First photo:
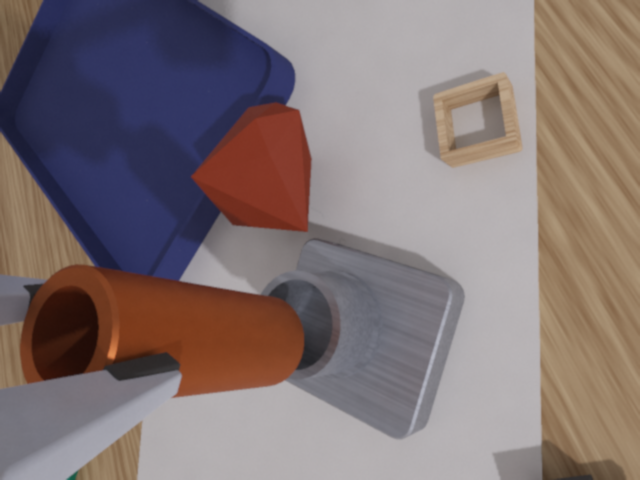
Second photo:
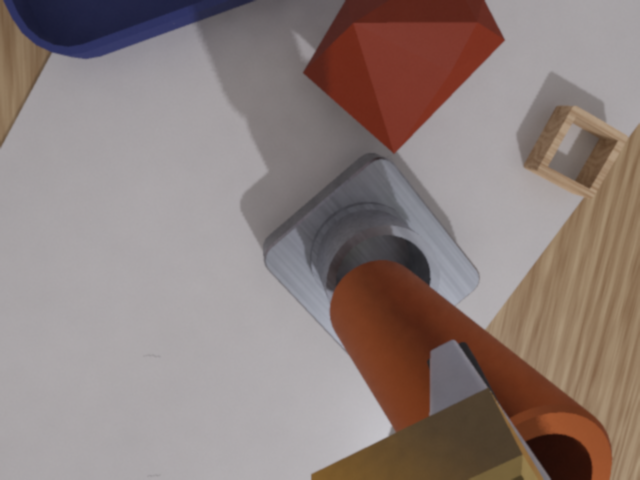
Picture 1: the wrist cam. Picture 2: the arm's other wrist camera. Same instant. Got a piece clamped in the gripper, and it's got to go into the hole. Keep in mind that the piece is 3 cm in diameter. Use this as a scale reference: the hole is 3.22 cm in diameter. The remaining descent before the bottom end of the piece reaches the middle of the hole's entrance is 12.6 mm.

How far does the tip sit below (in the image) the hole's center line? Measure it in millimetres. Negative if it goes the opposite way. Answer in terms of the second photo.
3.2
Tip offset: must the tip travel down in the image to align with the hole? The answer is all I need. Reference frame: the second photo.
No
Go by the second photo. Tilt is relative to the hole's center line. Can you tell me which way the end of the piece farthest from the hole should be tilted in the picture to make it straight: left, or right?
Left
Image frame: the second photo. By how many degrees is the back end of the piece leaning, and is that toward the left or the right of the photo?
6°, toward the right.
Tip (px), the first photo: [265, 340]
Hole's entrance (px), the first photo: [294, 324]
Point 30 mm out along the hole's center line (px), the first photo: [238, 324]
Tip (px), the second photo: [376, 306]
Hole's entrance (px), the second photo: [383, 282]
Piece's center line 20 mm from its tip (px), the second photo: [402, 335]
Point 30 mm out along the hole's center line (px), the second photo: [411, 319]
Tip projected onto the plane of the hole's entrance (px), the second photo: [367, 291]
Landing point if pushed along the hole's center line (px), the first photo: [287, 339]
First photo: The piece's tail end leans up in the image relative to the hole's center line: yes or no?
Yes
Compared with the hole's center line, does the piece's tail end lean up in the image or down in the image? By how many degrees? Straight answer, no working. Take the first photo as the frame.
3 degrees up
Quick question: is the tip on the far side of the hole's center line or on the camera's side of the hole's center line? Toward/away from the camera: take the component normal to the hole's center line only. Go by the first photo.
Far side
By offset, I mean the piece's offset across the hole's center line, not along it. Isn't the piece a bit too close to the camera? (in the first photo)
No
